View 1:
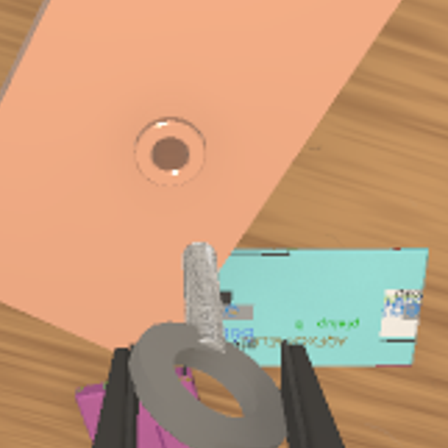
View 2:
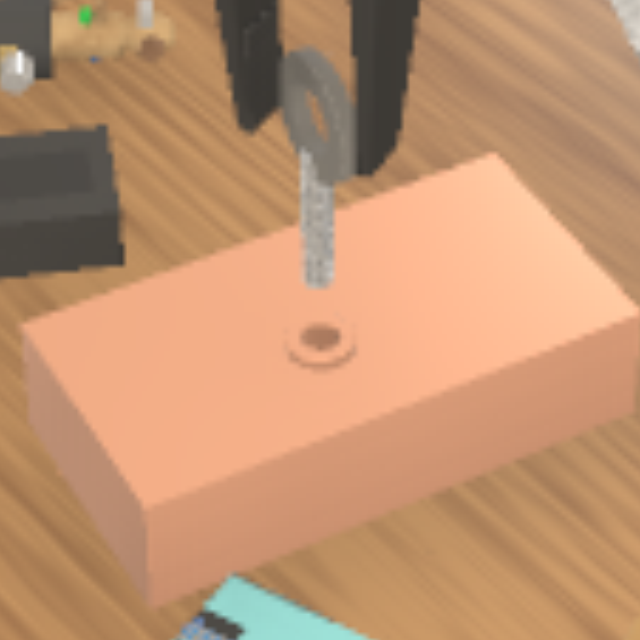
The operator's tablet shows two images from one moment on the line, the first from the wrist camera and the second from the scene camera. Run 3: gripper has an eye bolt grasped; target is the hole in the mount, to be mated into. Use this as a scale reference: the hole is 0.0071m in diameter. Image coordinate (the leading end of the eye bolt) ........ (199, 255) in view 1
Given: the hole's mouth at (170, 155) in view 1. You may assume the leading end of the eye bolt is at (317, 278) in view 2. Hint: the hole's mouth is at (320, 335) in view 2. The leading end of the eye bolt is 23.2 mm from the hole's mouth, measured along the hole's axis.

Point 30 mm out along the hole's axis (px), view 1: (172, 233)
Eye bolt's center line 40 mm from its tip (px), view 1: (209, 400)
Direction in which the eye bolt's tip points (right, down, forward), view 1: [0.06, -0.50, 0.86]
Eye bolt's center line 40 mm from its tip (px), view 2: (317, 106)
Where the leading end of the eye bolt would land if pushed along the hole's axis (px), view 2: (318, 371)
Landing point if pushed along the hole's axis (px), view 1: (195, 194)
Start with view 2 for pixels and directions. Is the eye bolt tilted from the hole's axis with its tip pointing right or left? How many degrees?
0°
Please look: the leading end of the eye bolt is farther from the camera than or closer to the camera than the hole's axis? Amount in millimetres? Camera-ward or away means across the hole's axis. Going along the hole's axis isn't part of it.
Closer, 9.6 mm
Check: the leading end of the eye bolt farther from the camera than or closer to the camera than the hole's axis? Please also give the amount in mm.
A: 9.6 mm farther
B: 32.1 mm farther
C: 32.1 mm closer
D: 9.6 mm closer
D
